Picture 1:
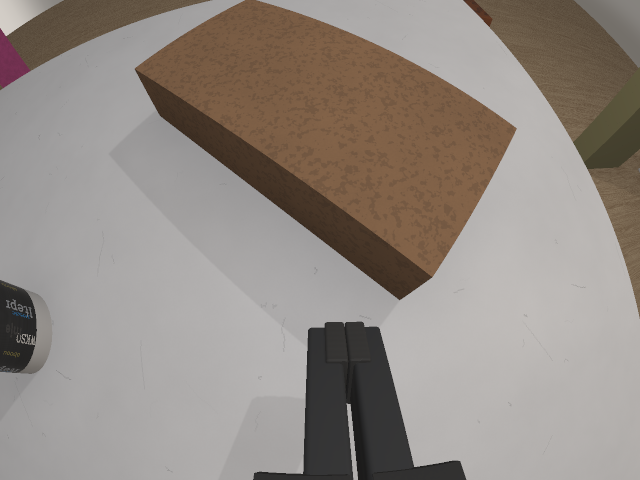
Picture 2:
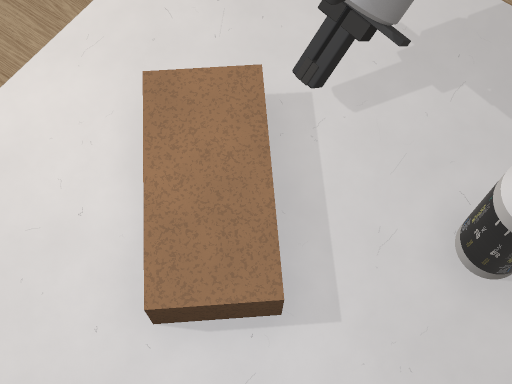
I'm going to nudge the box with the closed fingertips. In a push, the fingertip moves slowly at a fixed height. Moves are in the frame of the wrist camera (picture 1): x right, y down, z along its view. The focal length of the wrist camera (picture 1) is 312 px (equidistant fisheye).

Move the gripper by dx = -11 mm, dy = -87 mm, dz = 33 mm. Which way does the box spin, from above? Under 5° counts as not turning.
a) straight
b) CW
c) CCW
c

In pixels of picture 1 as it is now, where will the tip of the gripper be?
(314, 144)

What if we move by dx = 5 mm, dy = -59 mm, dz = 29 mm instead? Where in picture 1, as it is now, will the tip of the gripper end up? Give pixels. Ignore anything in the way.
(348, 200)

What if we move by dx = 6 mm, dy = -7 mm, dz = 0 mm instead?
(358, 327)

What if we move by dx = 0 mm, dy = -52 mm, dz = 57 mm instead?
(335, 217)

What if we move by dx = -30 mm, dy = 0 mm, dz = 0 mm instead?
(263, 343)

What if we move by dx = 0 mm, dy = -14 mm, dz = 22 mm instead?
(339, 298)

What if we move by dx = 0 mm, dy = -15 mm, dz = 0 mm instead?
(343, 306)

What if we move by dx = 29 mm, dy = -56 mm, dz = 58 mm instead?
(386, 211)
